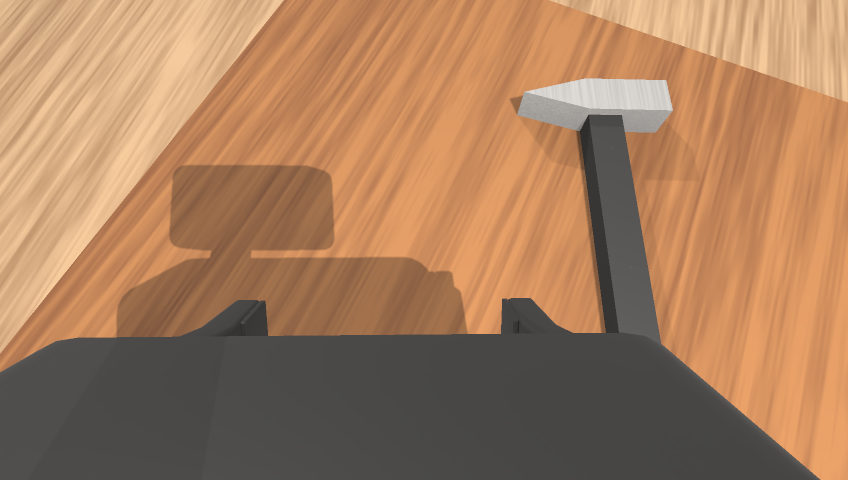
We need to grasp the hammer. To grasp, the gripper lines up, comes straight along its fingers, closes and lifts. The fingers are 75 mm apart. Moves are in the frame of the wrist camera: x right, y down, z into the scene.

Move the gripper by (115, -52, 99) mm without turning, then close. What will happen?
It's held firmly, and lifts cleanly.

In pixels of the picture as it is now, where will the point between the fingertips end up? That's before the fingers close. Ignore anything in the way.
(618, 192)

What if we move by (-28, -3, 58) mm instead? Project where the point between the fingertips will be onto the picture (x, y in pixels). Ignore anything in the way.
(332, 294)

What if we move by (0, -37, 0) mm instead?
(384, 212)
